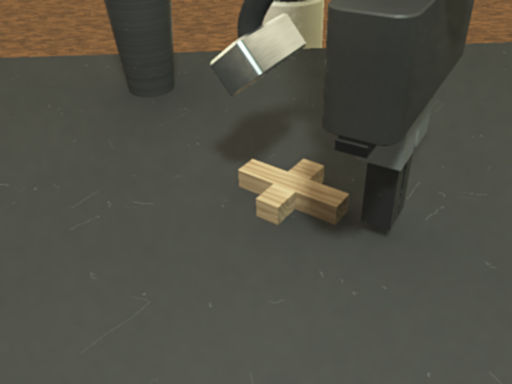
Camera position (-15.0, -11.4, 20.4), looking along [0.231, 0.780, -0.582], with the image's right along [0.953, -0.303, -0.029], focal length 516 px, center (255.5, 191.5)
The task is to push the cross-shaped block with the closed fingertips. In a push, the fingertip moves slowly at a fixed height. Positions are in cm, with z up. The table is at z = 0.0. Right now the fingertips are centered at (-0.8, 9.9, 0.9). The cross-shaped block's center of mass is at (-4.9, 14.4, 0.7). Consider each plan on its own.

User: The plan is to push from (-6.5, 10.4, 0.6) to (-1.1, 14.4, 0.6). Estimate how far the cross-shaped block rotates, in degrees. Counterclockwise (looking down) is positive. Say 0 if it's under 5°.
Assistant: 51

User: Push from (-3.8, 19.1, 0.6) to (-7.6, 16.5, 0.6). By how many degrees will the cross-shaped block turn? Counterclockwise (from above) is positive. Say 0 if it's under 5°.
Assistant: 39

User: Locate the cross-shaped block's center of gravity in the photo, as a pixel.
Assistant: (291, 189)

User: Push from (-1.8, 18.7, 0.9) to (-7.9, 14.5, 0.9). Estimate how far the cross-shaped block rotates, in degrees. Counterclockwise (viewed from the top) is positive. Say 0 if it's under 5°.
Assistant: 59

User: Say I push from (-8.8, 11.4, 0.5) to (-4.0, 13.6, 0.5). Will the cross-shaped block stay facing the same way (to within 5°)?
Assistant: No.
